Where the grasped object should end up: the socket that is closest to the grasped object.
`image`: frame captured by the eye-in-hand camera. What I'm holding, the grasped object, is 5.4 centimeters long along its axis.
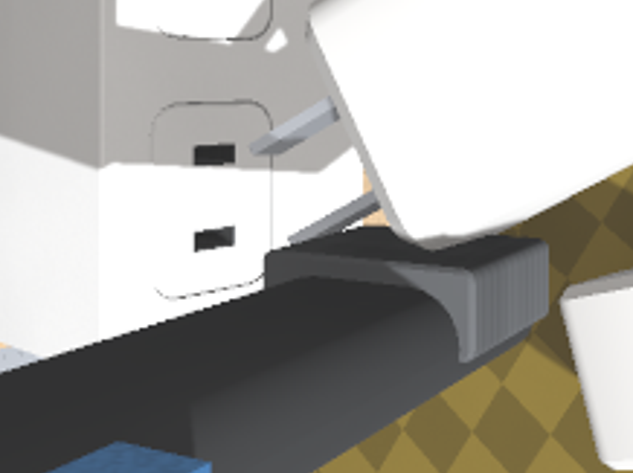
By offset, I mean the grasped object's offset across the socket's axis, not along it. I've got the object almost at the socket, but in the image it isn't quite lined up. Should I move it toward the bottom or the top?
bottom
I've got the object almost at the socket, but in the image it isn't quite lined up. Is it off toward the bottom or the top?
top
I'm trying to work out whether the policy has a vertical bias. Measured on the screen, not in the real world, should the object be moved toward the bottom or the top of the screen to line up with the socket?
Bottom
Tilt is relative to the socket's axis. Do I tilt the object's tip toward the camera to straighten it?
No.
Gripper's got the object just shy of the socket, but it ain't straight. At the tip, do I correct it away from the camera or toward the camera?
Away
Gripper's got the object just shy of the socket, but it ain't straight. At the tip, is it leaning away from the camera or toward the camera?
Toward
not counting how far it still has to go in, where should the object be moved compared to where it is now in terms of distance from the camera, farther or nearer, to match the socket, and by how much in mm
farther, 11 mm
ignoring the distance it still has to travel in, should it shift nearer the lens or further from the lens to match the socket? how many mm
further from the lens, 11 mm
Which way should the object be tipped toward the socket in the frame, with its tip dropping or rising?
rising
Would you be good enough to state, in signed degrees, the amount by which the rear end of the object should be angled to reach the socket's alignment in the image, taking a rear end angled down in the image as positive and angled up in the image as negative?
+32°
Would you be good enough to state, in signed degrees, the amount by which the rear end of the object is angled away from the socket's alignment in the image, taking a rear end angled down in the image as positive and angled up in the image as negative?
-32°
